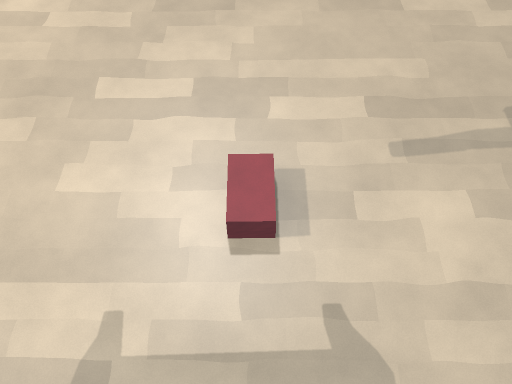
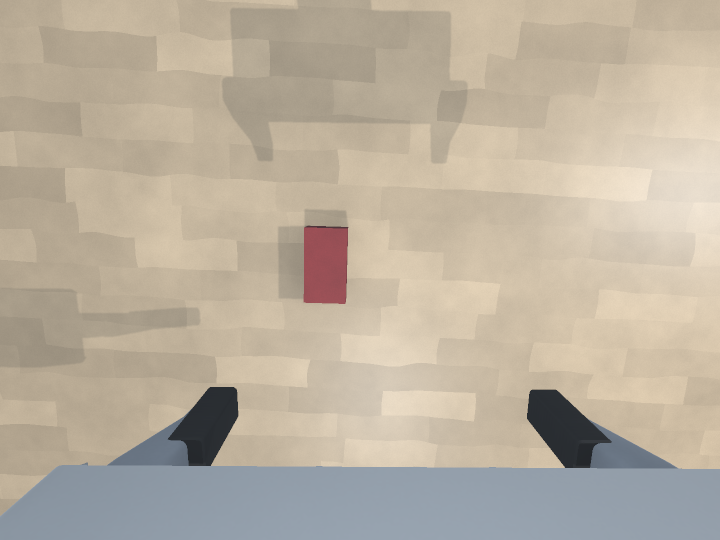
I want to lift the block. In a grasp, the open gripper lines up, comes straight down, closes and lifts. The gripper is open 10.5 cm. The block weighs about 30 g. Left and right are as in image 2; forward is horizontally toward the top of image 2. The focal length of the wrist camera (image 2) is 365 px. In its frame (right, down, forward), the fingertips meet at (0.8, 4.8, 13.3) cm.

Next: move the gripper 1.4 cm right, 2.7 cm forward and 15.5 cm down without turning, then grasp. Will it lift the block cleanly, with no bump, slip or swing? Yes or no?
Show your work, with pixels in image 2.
Open fingertips: (318, 260) and (455, 262)
Their height above the table: 0.5 cm
Way in: a finger hits the block at (314, 271).
Answer: No

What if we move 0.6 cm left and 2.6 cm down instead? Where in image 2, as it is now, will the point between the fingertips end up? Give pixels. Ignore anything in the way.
(365, 371)

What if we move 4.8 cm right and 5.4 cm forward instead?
(526, 257)
